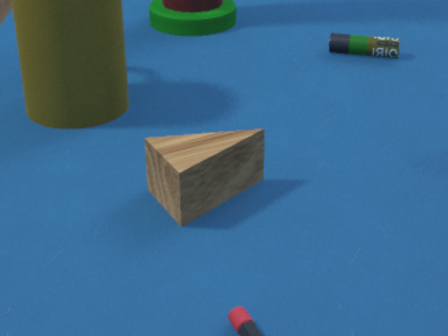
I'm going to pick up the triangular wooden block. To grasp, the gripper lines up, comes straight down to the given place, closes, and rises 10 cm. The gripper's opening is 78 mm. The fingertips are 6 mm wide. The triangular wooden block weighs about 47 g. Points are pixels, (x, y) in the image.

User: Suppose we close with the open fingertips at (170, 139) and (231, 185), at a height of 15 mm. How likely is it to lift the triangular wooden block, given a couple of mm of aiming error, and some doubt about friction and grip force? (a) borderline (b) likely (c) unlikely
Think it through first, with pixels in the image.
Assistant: Way in: clear.
The fingers overlap it by 24 mm from their tips.
Width at the pads: 29 mm
Once gripped, the pads press on it about 20° from head-on.
Weight: about 47 g
Center of mass: (197, 172), 13 mm horizontally from the middle of where it's gripped
The pads can hold that.
Answer: b
